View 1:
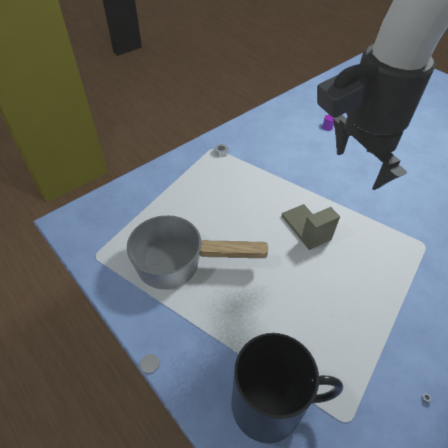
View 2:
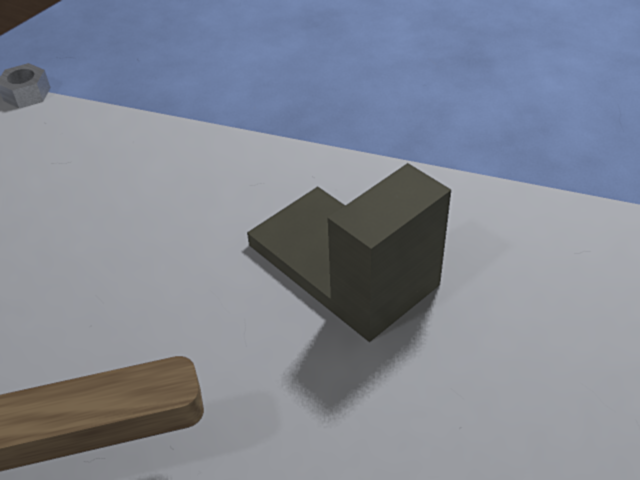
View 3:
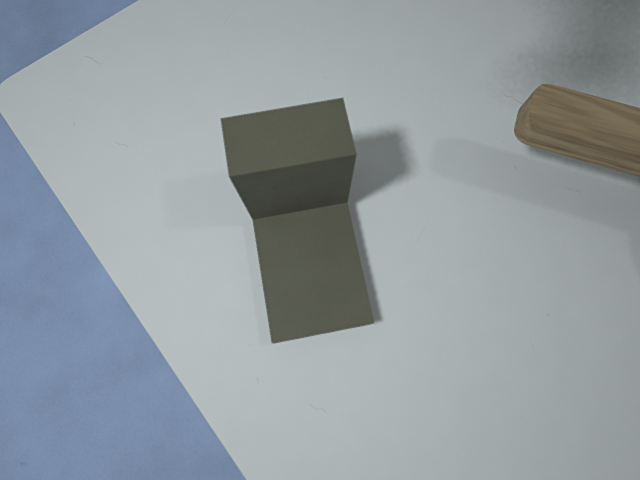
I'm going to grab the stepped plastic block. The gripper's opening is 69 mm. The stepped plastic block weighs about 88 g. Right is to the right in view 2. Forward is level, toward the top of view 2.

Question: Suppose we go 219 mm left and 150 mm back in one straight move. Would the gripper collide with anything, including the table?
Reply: No.
